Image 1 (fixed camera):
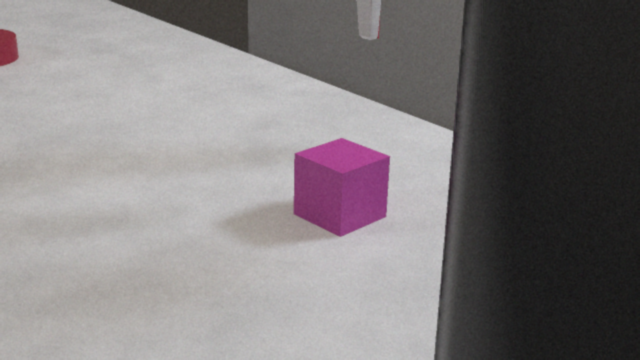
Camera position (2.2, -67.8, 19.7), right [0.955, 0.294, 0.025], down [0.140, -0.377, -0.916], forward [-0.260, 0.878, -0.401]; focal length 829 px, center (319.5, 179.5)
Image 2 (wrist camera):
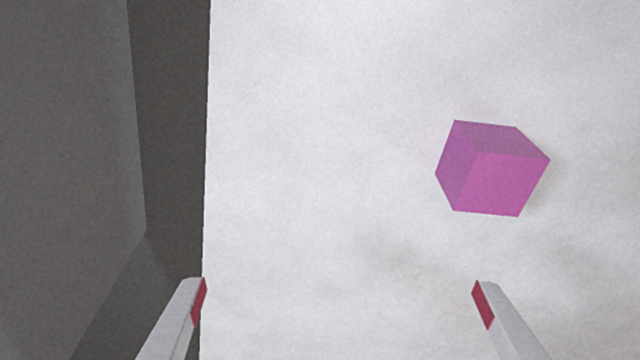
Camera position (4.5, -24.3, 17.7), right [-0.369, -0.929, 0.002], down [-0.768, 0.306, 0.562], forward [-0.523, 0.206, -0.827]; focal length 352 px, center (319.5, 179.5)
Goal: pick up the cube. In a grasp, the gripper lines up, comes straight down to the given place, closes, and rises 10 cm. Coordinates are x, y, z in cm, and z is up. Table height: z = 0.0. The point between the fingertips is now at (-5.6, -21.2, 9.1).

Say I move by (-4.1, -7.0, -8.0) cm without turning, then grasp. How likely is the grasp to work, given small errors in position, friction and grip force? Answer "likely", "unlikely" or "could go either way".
likely

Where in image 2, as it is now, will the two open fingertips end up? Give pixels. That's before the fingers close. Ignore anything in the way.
(385, 184) and (555, 187)

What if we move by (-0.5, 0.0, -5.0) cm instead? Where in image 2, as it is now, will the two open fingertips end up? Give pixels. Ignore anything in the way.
(239, 208) and (438, 211)

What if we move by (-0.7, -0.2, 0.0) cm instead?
(220, 294) and (479, 297)

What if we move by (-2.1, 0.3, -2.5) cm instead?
(239, 269) and (453, 271)

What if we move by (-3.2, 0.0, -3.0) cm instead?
(258, 274) and (460, 277)

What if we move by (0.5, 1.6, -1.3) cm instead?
(173, 259) and (419, 263)

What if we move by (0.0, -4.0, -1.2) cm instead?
(306, 231) and (568, 235)

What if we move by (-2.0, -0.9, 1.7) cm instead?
(246, 349) and (524, 352)
